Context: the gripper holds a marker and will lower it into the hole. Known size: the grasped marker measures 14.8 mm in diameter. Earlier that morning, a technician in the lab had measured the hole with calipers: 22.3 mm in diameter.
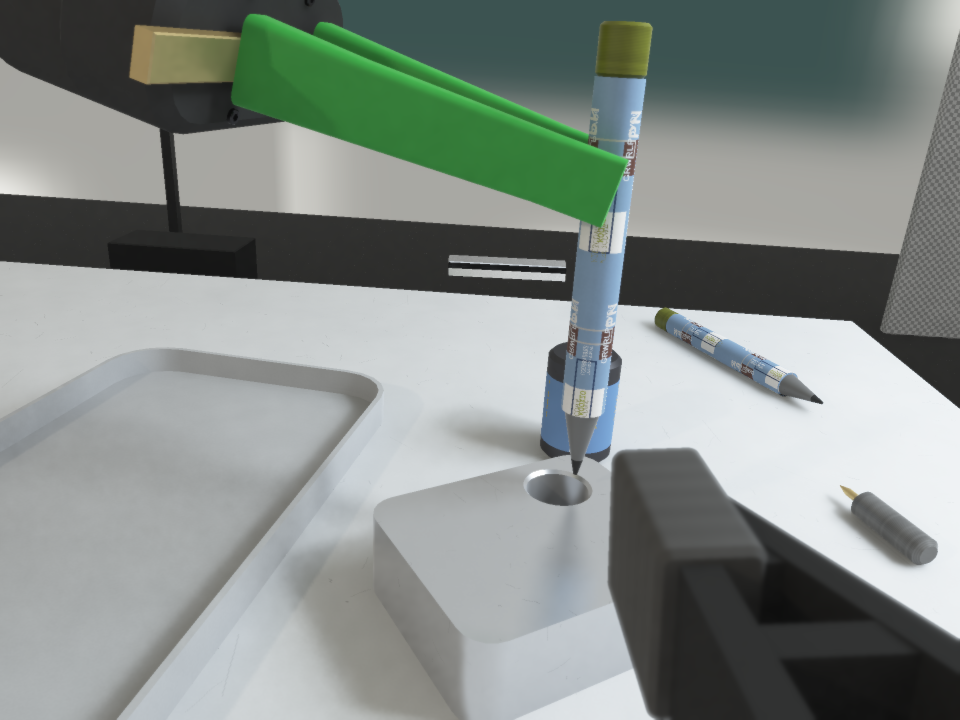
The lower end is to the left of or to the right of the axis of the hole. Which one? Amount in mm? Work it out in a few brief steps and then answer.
Lower end at x=575, y=473, hole at x=557, y=486
Gap along the axis ≈ 6.4 mm
Pushed straight in, it lands at x=573, y=489
Its miss has a component of 15.8 px right
Scale that way ≈ 2.82 px/mm
Offset = 15.8 / 2.82 = 5.6 mm
Answer: 5.6 mm right
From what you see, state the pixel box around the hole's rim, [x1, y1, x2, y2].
[526, 471, 589, 503]
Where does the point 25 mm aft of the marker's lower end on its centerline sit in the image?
x=582, y=410
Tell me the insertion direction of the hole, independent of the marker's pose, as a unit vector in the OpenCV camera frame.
[-0.06, 0.93, 0.37]
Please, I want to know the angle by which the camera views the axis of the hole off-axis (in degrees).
59
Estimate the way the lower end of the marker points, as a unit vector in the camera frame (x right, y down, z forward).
[-0.05, 0.93, 0.37]
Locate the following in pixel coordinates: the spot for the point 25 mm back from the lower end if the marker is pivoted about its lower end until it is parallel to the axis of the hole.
x=582, y=410
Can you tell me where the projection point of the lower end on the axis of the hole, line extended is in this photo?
x=559, y=471
